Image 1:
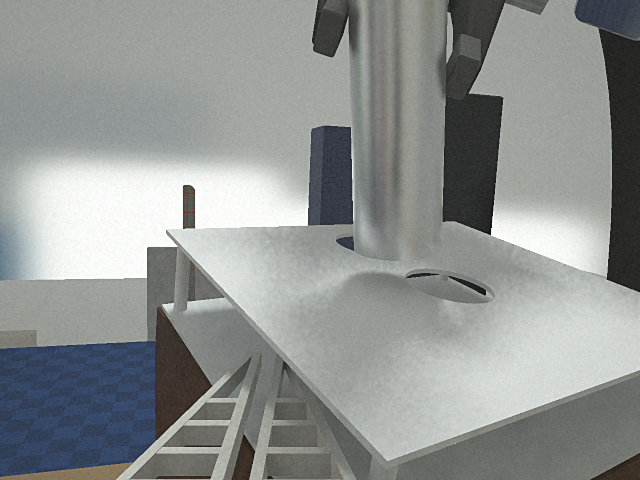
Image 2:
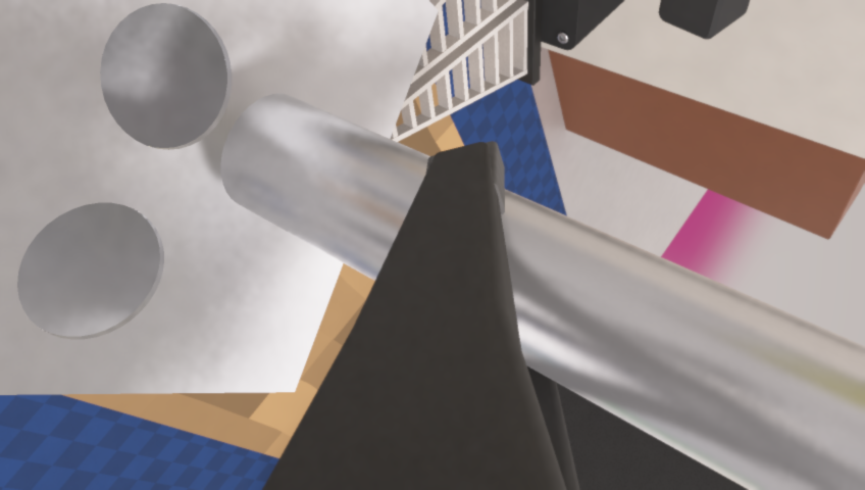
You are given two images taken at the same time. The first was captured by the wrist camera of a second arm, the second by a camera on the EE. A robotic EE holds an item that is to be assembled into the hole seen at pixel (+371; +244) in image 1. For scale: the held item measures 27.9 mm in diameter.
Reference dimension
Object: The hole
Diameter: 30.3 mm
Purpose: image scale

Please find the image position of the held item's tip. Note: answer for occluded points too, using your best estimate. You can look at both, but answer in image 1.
x=397, y=247

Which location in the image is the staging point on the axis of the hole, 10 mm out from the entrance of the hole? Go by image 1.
x=375, y=220

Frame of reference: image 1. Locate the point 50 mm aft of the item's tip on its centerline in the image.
x=397, y=85

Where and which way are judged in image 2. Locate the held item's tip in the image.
x=269, y=152

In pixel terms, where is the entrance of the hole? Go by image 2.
x=97, y=272

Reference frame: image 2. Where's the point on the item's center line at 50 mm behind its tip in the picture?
x=448, y=241

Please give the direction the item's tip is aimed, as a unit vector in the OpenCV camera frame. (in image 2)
[-0.82, -0.41, 0.39]

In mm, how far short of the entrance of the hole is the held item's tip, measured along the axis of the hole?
12.3 mm

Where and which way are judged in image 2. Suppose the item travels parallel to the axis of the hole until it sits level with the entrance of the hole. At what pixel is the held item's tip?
x=235, y=141

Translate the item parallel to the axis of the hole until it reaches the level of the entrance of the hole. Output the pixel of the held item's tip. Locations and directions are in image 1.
x=390, y=282

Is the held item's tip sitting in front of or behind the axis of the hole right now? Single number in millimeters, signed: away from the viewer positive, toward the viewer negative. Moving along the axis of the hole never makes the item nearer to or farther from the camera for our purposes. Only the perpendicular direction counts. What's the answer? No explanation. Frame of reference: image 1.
-41.8

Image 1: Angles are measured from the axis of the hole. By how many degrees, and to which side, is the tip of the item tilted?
10° to the right

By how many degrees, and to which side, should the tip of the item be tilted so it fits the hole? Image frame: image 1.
10° to the left
